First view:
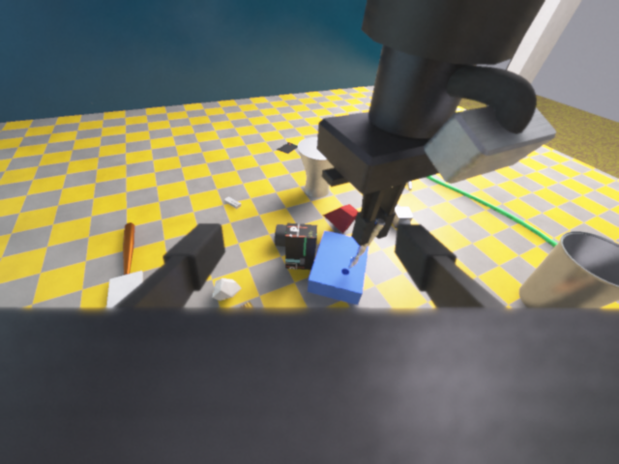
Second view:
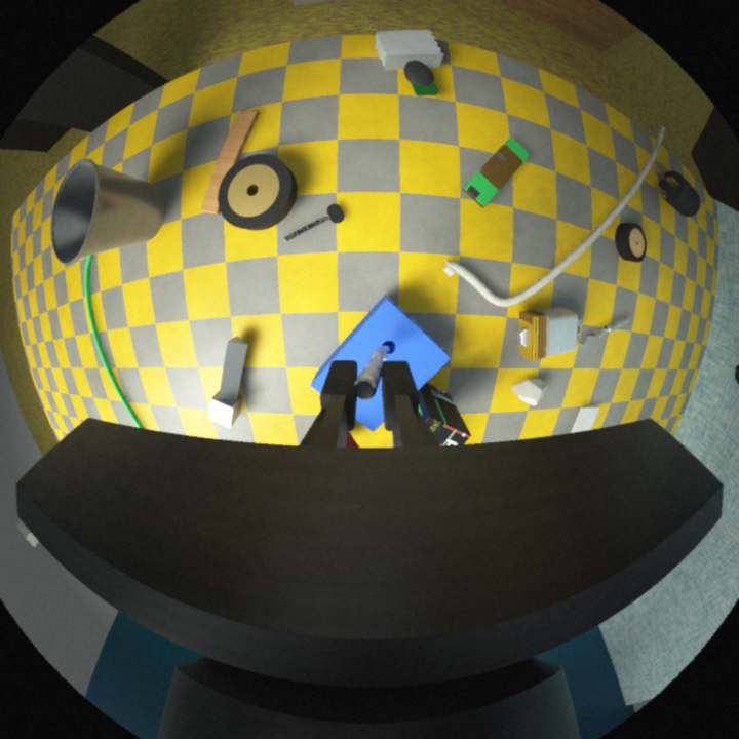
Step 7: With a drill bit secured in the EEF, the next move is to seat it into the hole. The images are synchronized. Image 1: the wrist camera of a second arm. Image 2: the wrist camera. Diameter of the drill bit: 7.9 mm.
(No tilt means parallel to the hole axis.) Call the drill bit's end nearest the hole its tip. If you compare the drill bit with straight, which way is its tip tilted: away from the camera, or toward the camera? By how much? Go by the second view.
Away from the camera, 10 degrees
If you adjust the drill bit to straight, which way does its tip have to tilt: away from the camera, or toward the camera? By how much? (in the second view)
Toward the camera, 10 degrees
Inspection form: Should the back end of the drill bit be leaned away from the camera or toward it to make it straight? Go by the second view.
The back end should be leaned 10° away from the camera.
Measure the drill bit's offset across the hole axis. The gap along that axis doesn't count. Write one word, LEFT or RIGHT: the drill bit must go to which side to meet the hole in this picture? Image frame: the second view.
RIGHT
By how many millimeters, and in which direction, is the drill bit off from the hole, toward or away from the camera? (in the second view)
1.8 mm toward the camera
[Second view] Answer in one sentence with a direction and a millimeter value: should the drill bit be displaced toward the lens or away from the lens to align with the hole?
It should be displaced 1.8 mm away from the lens.
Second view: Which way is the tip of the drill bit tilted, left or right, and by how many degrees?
Right, 6 degrees
